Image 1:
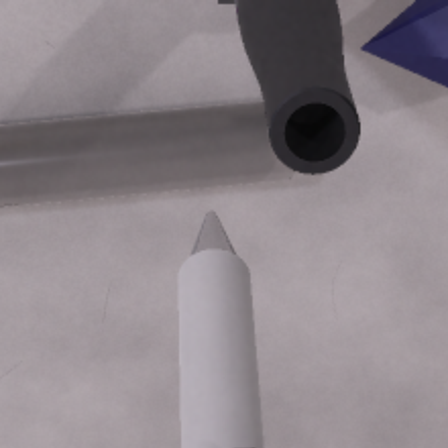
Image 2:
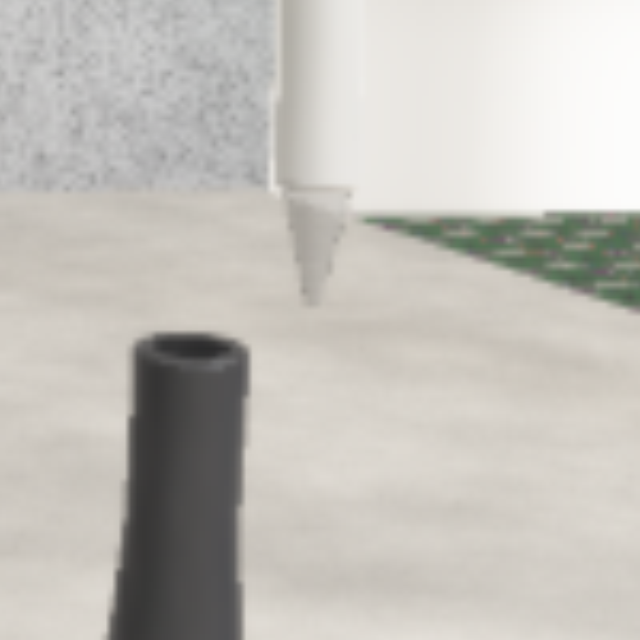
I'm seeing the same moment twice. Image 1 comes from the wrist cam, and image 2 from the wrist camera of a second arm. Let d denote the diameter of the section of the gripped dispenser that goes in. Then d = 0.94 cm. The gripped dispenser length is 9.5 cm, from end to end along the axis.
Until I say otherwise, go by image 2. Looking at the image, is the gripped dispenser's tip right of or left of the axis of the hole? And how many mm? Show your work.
Leading end at [311, 306], hole at [191, 347]
Gap along the axis ≈ 2.1 mm
Pushed straight in, it lands at [310, 322]
Its miss has a component of 117.2 px right
Scale that way ≈ 7.73 px/mm
Offset = 117.2 / 7.73 = 15.2 mm
=> 15.2 mm right
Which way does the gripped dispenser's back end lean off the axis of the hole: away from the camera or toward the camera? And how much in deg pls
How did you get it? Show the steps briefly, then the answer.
If it were straight, the gripped dispenser would be seen about 75° from end-on
It's seen about 84° from end-on
Its back end leans 84 - 75 = 9° away from the camera, so its leading end points toward the camera
=> 9° away
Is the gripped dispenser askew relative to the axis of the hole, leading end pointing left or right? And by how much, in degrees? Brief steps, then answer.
Leading end at [311, 306]
30 mm back along its center line: [320, 79]
If it were straight, that would be at [325, 82]
The difference has a component of 3.8 px left
At about 7.68 px/mm, that's 3.8 / 7.68 = 0.5 mm
Its back end leans asin(0.5 / 30) = 1° that way, so its leading end points right
=> 1° right
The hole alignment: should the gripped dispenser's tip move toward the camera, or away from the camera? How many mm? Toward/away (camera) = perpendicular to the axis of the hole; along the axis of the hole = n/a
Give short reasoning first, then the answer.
Image 2: leading end at [311, 306], hole at [191, 347]
Image 1: leading end at [211, 215], hole at [315, 132]
Let g be the gap along the axis, d the offset away from image 2's camera, and s the offset to the right in image 2
s ≈ 15.2 mm
In image 2 it looks 6.2 mm out along the axis: 0.96 g + 0.28 d - 0.01 s = 6.2
In image 1 it looks 8.9 mm out along the axis: 0.41 g + 0.85 d - 0.34 s = 8.9
Solving: g = 2.1 mm, d = 15.5 mm
=> 15.5 mm toward
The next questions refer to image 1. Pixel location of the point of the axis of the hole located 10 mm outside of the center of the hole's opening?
[321, 159]
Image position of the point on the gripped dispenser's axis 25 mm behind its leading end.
[216, 314]
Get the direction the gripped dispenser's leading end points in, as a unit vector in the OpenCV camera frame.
[-0.10, -0.75, 0.66]
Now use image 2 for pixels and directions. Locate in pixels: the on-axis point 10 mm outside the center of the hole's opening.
[195, 269]
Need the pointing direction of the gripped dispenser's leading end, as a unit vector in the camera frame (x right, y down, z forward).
[-0.02, 0.98, 0.19]
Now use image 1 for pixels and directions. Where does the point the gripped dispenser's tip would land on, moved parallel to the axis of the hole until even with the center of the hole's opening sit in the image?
[211, 209]
